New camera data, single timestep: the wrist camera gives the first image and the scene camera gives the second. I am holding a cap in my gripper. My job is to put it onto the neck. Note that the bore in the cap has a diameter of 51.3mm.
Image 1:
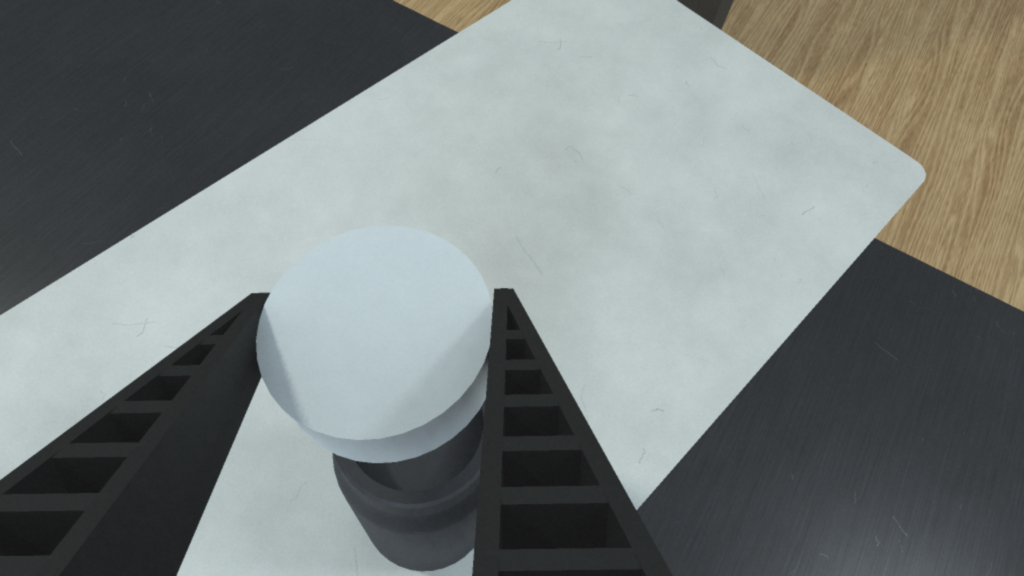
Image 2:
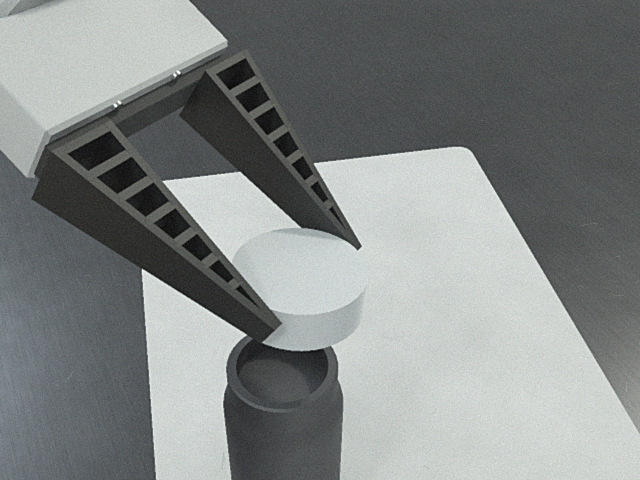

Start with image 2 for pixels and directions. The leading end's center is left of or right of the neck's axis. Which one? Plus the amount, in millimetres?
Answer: Right, 7.0 mm
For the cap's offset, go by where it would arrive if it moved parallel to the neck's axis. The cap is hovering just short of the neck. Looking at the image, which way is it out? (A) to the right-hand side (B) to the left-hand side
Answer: A
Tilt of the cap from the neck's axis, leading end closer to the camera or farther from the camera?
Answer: Closer
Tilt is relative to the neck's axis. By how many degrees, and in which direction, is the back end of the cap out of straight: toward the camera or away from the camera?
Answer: 5°, away from the camera
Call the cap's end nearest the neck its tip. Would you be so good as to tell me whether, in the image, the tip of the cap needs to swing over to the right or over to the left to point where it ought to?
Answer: It needs to swing 4° over to the right.
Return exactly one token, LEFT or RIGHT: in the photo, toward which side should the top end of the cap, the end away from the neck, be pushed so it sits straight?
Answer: LEFT
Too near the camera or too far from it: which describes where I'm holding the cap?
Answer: Too far from it.
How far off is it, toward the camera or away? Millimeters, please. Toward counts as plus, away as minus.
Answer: -1.0 mm
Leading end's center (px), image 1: [390, 356]
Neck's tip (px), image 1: [415, 421]
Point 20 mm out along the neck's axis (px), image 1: [411, 398]
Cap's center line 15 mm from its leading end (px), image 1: [378, 330]
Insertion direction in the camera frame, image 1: [-0.08, 0.49, 0.87]
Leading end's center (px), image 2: [297, 304]
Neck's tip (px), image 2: [282, 364]
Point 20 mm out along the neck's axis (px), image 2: [281, 334]
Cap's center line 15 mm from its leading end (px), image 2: [299, 276]
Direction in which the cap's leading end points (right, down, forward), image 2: [-0.07, 0.80, 0.60]
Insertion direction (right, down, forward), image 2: [-0.01, 0.74, 0.67]
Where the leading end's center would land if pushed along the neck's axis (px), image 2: [298, 362]
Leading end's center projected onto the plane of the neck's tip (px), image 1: [399, 405]
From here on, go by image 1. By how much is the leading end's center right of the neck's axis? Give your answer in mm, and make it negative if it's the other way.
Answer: -3.6
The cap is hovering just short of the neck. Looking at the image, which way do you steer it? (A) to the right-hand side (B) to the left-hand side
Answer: A
